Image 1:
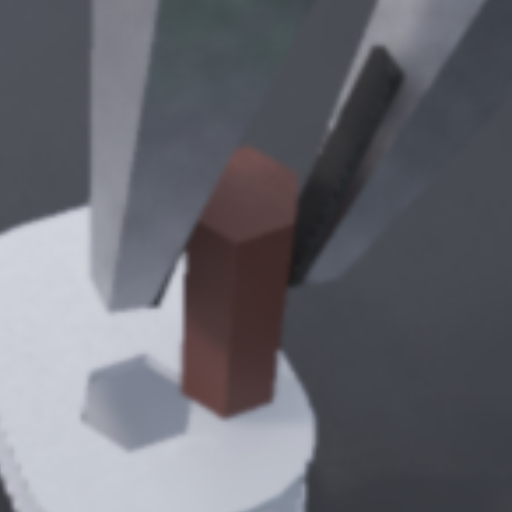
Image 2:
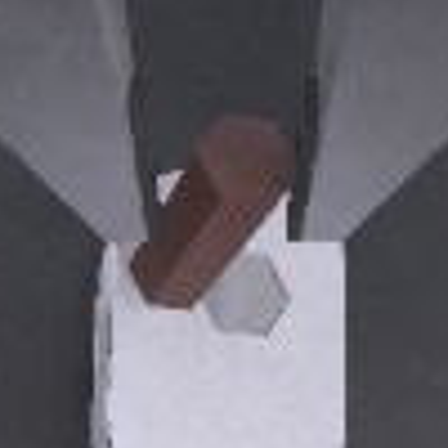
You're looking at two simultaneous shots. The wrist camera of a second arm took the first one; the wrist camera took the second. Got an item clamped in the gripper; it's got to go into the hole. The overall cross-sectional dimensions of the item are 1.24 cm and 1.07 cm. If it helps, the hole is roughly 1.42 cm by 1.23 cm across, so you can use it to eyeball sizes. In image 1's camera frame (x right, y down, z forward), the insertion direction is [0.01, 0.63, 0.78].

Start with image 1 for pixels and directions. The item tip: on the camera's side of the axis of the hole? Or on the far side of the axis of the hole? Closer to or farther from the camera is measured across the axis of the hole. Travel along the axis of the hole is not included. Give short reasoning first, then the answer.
Image 1: bottom at [229, 375], hole at [137, 401]
Image 2: bottom at [170, 272], hole at [243, 292]
Let g be the gap along the axis, d the offset away from image 1's camera, and s the offset to the right in image 1
s ≈ 10.4 mm
In image 1 it looks 3.0 mm out along the axis: 0.58 g + 0.82 d - 0.04 s = 3.0
In image 2 it looks -5.0 mm out along the axis: 0.42 g - 0.87 d - 0.25 s = -5.0
Solving: g = 1.2 mm, d = 3.3 mm
Final answer: Far side
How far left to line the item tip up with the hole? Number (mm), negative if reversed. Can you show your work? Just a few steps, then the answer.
Bottom at [229, 375], hole at [137, 401]
Gap along the axis ≈ 1.2 mm
Pushed straight in, it lands at [228, 381]
Its miss has a component of 90.4 px right
Scale that way ≈ 8.65 px/mm
Offset = 90.4 / 8.65 = 10.5 mm
Final answer: +10.5
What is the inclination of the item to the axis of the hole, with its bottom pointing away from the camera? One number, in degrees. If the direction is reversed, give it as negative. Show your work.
Bottom at [229, 375]
30 mm back along its center line: [240, 215]
If it were straight, that would be at [240, 199]
The difference has a component of 15.3 px towards the camera
At about 7.36 px/mm, that's 15.3 / 7.36 = 2.1 mm
Its back end leans asin(2.1 / 30) = 4° that way, so its bottom points away from the camera
Final answer: +4
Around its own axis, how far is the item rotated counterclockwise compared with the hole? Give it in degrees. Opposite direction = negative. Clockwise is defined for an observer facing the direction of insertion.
+1
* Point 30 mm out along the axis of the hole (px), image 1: [136, 229]
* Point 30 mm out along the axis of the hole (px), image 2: [319, 215]
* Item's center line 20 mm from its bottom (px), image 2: [213, 210]
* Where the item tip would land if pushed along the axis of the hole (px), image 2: [168, 274]
